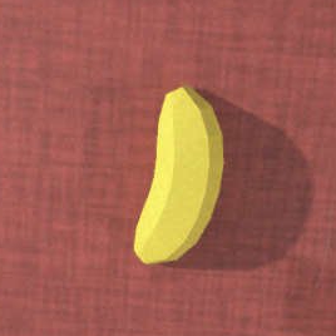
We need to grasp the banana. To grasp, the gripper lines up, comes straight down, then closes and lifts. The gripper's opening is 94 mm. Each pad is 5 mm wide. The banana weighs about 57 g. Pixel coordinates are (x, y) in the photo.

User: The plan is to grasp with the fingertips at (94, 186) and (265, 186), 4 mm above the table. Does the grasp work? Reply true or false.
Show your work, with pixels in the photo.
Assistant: Way in: clear.
The fingers overlap it by 27 mm from their tips.
Width at the pads: 36 mm
Once gripped, the pads press on it about 10° from head-on.
Weight: about 57 g
Center of mass: (181, 182), 8 mm horizontally from the middle of where it's gripped
The pads can hold that.
Answer: true
